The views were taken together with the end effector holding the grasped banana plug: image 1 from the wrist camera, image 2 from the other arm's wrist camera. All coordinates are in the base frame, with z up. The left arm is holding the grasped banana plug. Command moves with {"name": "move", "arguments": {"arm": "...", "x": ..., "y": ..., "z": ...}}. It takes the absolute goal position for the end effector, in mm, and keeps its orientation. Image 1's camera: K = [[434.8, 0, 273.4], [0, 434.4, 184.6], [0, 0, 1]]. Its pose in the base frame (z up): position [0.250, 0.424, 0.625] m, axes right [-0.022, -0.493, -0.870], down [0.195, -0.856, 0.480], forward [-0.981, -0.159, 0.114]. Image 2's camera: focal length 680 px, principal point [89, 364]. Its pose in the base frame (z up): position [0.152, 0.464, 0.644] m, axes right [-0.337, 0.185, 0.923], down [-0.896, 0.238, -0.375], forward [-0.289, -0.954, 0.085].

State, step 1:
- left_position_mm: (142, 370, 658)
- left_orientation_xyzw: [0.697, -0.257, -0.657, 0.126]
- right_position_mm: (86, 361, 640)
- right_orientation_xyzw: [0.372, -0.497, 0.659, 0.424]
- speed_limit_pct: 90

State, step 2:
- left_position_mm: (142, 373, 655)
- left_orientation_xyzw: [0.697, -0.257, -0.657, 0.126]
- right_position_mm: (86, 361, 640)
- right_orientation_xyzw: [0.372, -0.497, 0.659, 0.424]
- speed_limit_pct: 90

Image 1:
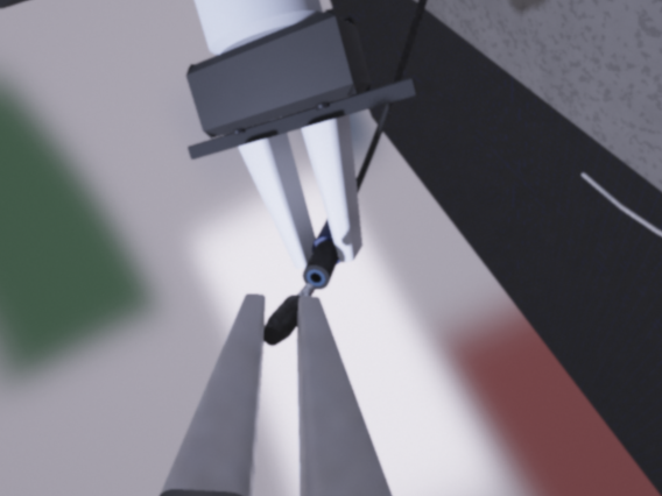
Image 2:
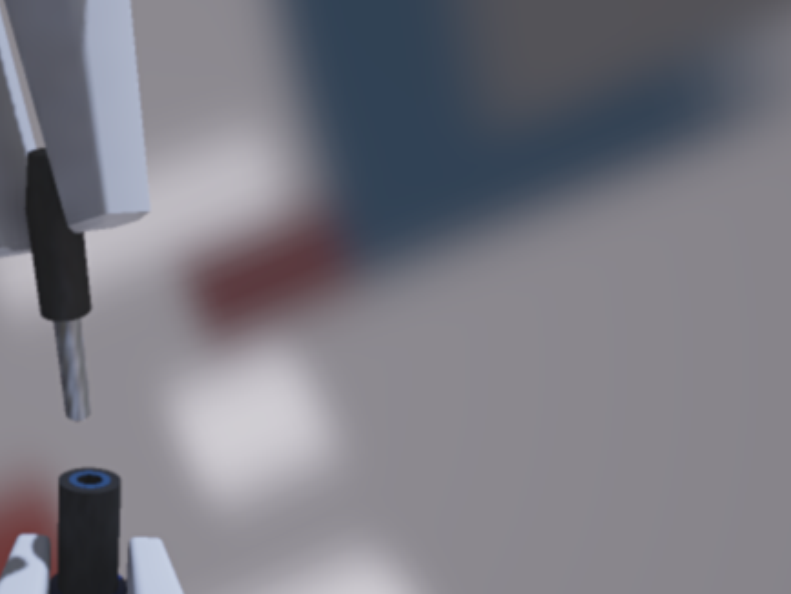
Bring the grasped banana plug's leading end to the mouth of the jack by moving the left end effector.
{"name": "move", "arguments": {"arm": "left", "x": 130, "y": 371, "z": 653}}
